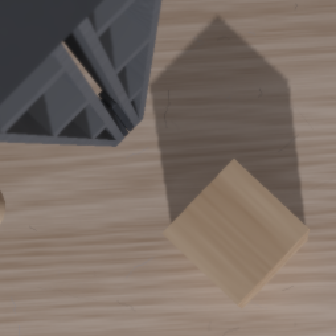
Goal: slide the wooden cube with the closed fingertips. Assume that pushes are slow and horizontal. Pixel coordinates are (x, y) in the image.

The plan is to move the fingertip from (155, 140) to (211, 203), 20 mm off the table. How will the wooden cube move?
It slides along with almost no turn.
